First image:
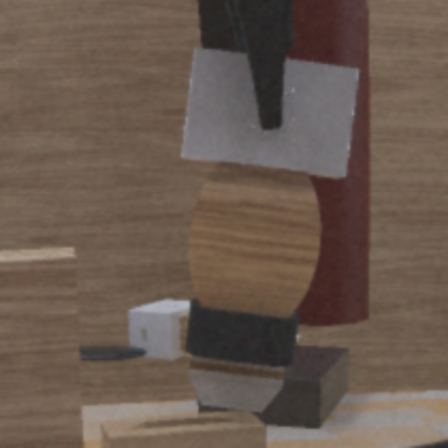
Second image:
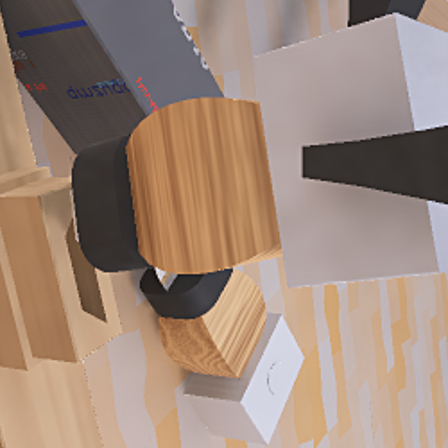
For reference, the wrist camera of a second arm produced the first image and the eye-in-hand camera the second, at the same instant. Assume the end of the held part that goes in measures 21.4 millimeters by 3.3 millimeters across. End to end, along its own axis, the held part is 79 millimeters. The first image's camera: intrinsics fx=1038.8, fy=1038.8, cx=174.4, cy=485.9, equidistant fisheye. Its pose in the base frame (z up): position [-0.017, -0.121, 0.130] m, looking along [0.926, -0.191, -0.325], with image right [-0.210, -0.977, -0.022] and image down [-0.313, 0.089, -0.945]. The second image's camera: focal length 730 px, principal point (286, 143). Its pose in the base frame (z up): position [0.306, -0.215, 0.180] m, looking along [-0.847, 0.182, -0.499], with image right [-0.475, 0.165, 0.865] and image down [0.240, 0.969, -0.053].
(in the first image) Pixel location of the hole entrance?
(182, 422)
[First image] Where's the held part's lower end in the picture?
(231, 407)
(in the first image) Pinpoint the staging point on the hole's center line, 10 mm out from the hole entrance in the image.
(181, 379)
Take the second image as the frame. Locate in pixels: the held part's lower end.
(76, 214)
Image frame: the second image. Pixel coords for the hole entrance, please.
(83, 268)
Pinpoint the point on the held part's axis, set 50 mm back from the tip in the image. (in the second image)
(283, 173)
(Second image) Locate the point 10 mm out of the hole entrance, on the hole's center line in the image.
(120, 269)
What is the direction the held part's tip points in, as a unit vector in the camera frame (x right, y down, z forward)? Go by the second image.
[-0.83, 0.19, 0.53]
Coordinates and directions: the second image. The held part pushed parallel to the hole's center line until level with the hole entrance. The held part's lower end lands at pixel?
(68, 214)
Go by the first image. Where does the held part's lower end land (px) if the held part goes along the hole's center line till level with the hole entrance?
(231, 417)
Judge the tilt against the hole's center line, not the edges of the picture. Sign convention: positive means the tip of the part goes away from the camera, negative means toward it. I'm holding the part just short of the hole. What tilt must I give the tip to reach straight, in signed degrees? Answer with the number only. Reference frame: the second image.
-3
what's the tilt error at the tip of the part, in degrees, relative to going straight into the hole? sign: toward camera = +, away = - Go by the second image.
-3°
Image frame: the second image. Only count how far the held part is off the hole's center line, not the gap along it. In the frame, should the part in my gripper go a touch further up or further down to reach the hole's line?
down
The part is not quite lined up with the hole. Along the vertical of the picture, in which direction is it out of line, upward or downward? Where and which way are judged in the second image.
Upward
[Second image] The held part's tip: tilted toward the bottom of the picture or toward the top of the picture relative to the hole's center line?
down
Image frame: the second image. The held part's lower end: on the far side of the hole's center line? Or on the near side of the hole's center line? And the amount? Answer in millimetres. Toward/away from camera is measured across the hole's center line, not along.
near side, 5 mm
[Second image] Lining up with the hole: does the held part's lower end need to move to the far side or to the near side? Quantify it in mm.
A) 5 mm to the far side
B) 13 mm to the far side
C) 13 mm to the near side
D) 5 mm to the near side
A
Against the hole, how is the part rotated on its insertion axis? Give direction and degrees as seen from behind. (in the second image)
Clockwise 15°
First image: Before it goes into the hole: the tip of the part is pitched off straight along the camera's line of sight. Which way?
Toward the lens
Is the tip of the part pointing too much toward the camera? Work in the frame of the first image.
Yes
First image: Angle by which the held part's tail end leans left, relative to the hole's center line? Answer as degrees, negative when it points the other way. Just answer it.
-8
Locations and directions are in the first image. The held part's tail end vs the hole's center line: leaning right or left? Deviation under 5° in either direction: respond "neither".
right
